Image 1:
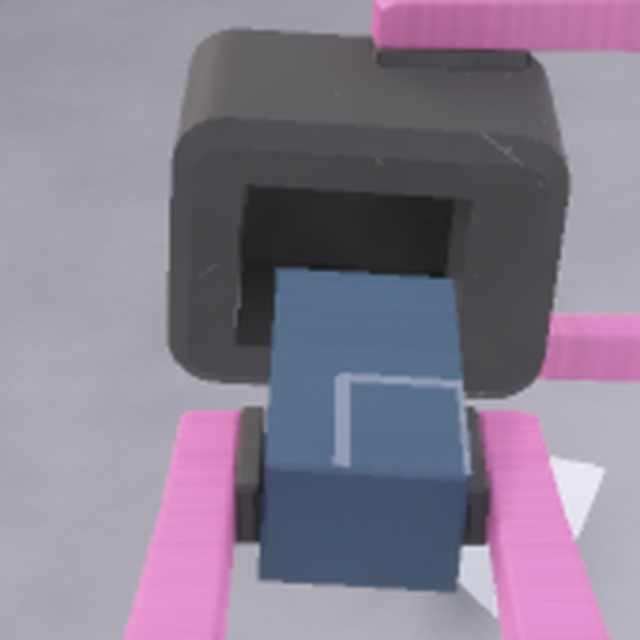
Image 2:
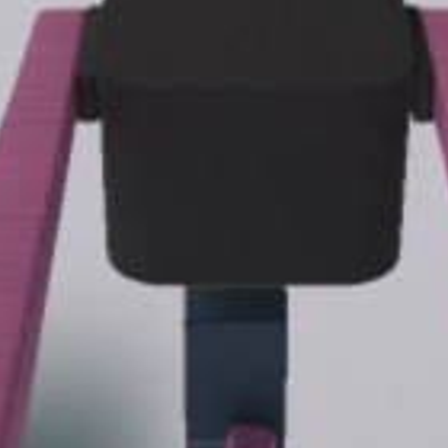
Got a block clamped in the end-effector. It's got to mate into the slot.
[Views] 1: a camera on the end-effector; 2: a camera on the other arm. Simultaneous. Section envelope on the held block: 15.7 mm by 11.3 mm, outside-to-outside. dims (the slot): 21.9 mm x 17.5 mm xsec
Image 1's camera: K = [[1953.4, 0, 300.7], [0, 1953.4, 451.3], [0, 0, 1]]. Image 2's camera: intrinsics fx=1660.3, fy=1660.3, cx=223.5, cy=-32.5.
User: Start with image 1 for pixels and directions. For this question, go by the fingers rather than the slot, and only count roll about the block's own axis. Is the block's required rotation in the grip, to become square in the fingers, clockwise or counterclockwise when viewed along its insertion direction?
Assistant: Counterclockwise
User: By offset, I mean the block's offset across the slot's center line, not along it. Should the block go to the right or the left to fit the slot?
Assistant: It should go to the left.
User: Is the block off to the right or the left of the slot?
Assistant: It's off to the right.
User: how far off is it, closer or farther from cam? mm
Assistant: closer, 1.6 mm
